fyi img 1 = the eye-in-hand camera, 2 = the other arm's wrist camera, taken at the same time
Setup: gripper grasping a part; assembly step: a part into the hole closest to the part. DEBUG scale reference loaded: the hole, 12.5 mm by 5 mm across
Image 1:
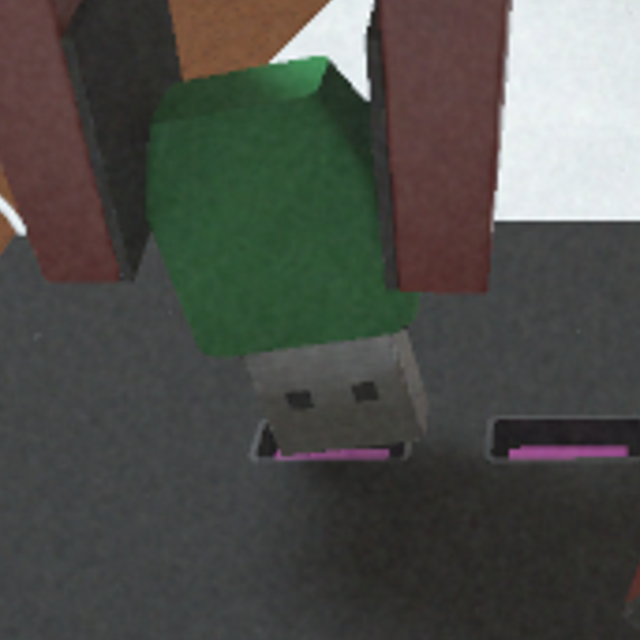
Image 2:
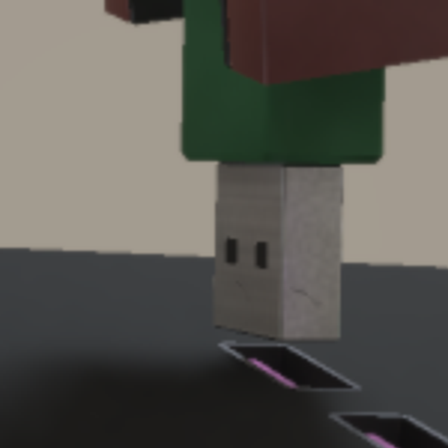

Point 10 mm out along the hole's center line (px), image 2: (304, 229)
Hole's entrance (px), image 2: (287, 366)
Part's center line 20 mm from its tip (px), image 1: (283, 224)
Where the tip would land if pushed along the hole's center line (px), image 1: (359, 459)
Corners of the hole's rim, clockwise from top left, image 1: (265, 421), (409, 420), (402, 458), (254, 458)
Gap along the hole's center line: 2.9 mm
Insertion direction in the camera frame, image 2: [-0.11, 0.98, 0.16]
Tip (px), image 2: (274, 334)
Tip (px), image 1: (355, 431)
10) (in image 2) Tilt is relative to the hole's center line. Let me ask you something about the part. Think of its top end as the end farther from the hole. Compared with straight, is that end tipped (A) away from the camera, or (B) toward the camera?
A
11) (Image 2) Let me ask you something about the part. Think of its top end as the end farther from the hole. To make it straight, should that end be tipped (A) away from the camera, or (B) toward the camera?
B
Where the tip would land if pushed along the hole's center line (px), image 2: (269, 374)
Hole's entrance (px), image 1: (332, 439)
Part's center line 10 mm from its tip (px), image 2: (277, 191)
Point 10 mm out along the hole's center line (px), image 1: (316, 341)
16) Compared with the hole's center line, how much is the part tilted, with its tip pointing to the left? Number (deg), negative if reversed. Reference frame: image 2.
-5.6
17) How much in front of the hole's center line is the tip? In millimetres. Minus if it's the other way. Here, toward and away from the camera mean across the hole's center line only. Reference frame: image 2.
3.5
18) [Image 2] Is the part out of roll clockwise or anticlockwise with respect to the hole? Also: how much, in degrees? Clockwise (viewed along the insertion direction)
Anticlockwise, 0.4°
